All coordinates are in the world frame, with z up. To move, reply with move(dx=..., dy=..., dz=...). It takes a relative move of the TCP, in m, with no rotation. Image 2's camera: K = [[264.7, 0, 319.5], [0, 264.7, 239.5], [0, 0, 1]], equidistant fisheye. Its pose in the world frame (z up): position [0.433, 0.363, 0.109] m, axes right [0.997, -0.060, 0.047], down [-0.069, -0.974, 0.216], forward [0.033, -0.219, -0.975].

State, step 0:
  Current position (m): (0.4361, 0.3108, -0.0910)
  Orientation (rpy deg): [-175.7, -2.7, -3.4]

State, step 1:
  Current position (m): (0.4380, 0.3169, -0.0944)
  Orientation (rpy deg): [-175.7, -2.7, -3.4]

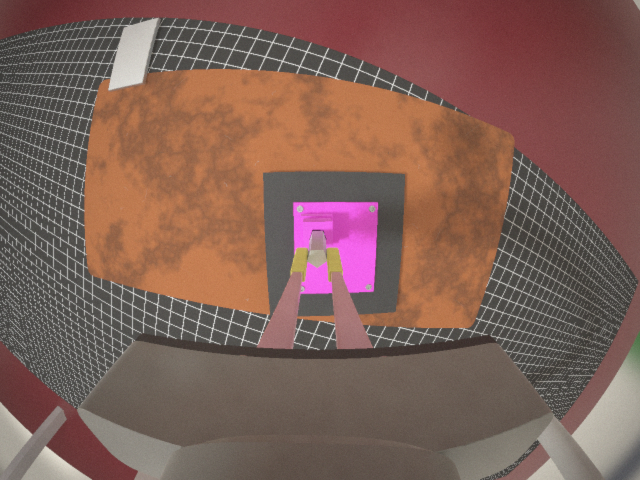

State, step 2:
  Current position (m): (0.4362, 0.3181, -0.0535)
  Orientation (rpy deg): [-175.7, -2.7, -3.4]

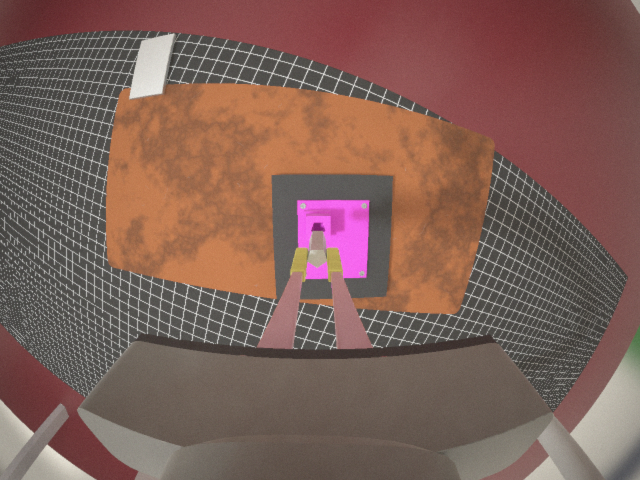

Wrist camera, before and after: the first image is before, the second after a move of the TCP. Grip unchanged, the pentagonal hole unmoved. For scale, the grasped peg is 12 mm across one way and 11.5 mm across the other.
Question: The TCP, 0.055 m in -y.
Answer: move(dx=0.0000, dy=-0.0550, dz=0.0000)
